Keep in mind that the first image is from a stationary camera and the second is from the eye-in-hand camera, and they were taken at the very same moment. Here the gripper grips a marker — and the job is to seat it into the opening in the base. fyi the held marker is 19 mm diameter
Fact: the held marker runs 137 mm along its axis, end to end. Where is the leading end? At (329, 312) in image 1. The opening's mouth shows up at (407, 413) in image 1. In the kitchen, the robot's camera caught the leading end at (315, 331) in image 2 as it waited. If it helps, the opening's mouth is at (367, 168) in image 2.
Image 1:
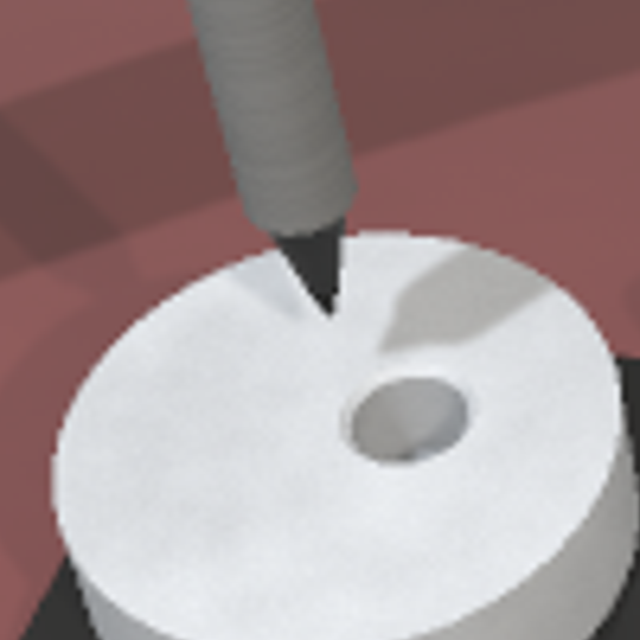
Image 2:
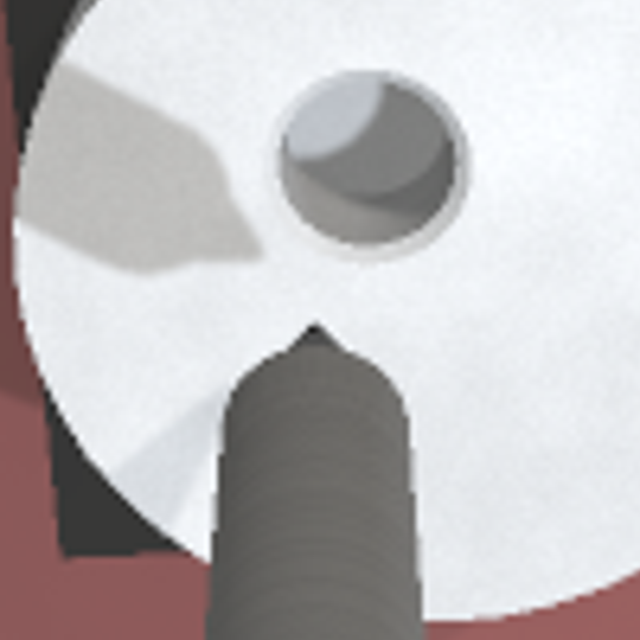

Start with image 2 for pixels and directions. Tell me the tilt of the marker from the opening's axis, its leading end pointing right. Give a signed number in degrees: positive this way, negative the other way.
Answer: 0.0
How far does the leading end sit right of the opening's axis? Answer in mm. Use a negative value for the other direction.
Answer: -6
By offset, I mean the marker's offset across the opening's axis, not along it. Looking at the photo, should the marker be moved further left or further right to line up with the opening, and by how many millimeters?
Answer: Further right, 6 mm
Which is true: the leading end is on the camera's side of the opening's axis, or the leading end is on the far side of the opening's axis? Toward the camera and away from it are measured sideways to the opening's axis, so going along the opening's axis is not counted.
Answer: far side
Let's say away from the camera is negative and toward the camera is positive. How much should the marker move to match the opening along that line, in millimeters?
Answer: +14 mm
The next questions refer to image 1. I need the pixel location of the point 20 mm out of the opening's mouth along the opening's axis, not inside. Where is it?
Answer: (387, 330)
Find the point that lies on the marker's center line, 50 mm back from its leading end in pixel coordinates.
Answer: (273, 90)
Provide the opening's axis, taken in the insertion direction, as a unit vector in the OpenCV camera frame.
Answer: [0.21, 0.65, 0.73]
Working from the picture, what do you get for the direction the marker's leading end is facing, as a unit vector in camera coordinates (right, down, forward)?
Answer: [0.21, 0.65, 0.73]
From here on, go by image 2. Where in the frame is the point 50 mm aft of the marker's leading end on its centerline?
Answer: (315, 532)
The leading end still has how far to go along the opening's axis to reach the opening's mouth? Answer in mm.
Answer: 15 mm
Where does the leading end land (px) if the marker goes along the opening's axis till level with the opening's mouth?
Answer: (316, 283)
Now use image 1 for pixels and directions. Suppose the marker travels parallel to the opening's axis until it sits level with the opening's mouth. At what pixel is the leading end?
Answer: (345, 374)
